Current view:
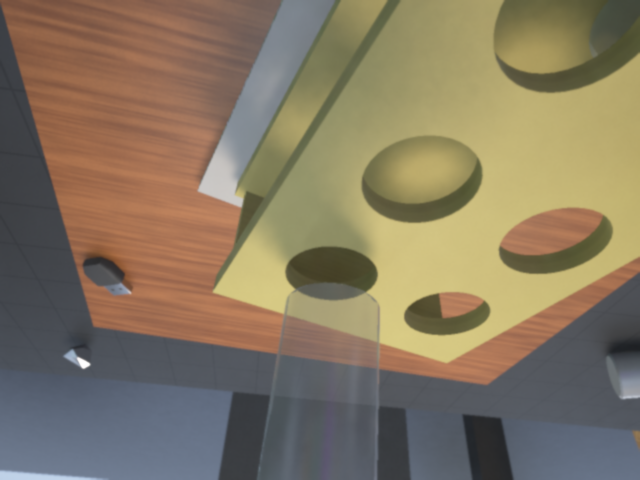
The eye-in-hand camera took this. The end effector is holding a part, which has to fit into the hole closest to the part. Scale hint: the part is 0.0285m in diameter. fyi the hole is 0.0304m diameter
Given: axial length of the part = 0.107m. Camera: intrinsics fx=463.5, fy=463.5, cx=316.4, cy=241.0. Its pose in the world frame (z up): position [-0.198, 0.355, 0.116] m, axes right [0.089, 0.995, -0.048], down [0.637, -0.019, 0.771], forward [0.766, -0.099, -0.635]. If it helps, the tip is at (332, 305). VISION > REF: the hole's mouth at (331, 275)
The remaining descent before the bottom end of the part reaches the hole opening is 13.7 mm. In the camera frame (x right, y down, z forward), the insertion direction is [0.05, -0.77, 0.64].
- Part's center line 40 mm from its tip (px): (320, 445)
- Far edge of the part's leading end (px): (332, 324)
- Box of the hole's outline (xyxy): [285, 246, 377, 300]
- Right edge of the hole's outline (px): (377, 277)
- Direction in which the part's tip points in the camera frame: [0.10, -0.79, 0.60]
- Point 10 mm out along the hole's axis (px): (330, 301)
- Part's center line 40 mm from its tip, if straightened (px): (328, 444)
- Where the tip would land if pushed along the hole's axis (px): (333, 268)
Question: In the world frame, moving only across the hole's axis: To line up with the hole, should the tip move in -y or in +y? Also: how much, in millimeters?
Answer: -y, 1 mm
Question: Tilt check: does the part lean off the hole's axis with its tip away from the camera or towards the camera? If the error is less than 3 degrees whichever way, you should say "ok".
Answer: ok
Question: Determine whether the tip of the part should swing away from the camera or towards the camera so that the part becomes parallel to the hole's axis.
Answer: Away
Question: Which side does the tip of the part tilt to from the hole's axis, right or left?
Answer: Right
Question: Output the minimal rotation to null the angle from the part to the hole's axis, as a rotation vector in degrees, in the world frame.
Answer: [-3, -2, 0]
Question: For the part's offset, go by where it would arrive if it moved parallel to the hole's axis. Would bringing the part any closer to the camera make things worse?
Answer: Yes
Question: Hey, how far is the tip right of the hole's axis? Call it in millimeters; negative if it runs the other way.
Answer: 1
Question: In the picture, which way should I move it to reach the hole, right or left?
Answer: left
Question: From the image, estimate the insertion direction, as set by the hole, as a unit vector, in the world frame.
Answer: [0.00, 0.00, -1.00]
